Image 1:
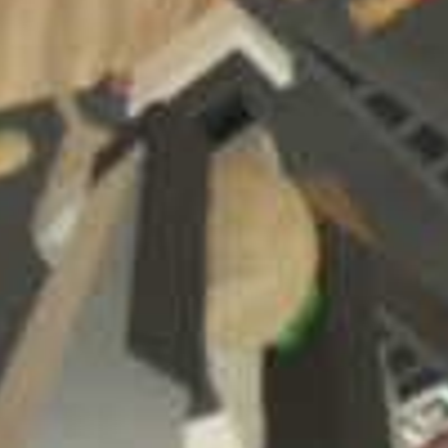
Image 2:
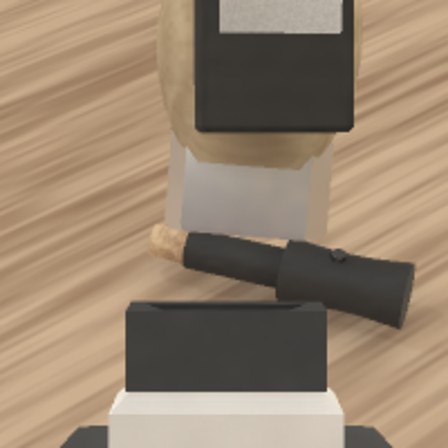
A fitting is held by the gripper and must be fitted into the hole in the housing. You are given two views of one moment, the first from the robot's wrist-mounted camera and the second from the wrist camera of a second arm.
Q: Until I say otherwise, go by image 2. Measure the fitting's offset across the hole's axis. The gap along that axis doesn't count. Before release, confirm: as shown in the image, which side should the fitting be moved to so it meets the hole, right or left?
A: Left
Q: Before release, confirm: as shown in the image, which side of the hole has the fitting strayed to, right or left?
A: Right
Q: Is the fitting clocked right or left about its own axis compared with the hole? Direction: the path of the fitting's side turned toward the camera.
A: Left
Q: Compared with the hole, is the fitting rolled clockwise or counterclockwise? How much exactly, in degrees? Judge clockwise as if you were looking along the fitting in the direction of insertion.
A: Clockwise, 2.8 degrees
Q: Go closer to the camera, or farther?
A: Farther.
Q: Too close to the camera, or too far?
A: Too close.
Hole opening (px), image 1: (208, 131)
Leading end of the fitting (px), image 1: (228, 164)
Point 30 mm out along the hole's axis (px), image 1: (205, 271)
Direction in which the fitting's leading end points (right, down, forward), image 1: [0.00, -0.58, 0.81]
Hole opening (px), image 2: (226, 306)
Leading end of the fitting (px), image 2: (243, 234)
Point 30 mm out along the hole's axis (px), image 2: (226, 7)
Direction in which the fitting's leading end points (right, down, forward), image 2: [-0.08, 1.00, 0.00]
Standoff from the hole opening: 7.4 mm
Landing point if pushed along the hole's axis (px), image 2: (243, 309)
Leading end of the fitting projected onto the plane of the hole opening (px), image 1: (227, 134)
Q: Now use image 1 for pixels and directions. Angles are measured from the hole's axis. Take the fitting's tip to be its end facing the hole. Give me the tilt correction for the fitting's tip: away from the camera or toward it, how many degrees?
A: Toward the camera, 3.7°
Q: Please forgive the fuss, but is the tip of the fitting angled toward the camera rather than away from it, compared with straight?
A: No
